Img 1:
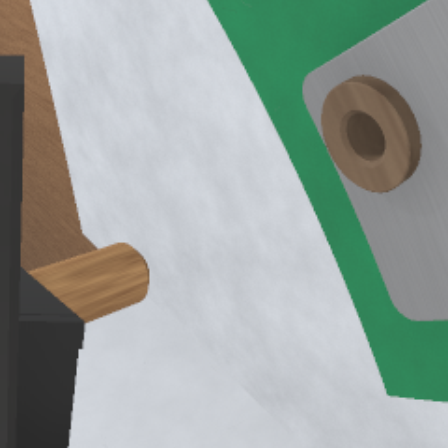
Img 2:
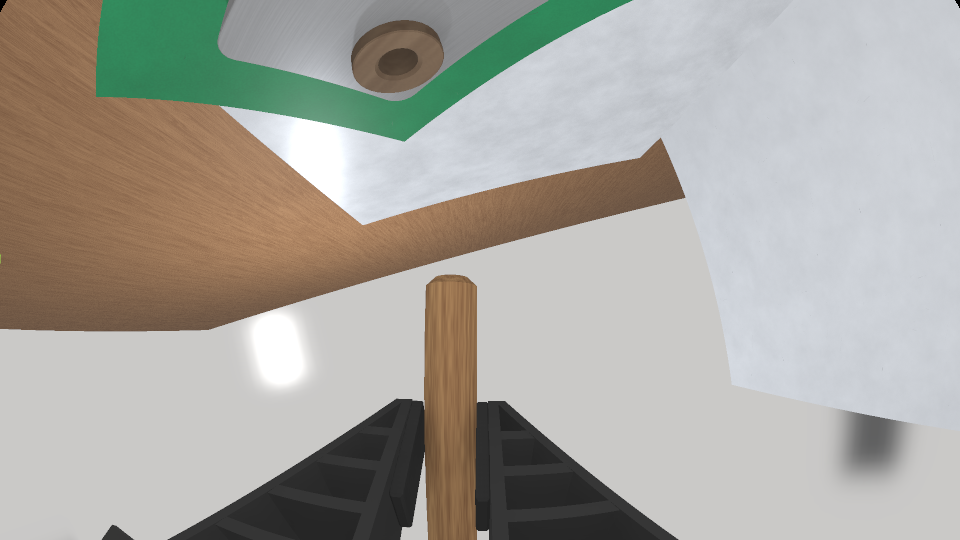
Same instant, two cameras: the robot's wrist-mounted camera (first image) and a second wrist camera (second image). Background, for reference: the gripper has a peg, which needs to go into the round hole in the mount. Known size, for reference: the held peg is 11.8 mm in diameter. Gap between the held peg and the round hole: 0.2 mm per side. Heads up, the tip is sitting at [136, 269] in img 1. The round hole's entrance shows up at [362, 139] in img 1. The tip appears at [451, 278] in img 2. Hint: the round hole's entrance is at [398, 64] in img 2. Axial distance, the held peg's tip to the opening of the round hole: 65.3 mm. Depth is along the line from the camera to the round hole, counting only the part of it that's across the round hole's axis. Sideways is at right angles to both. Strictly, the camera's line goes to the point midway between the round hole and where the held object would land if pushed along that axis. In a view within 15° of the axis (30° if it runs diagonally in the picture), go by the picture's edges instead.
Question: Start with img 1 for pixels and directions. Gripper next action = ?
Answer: Tilt the peg's back end 6.5° down in the image and 15.6° farther from the camera, pivoting on its tip. Then guide it straight in.
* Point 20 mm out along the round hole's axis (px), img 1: [306, 173]
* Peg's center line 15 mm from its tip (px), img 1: [69, 293]
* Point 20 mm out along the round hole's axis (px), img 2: [410, 115]
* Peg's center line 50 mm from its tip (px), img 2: [451, 490]
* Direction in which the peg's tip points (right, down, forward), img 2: [0.00, -0.98, 0.22]
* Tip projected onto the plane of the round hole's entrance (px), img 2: [398, 65]
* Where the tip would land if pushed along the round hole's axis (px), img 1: [362, 138]
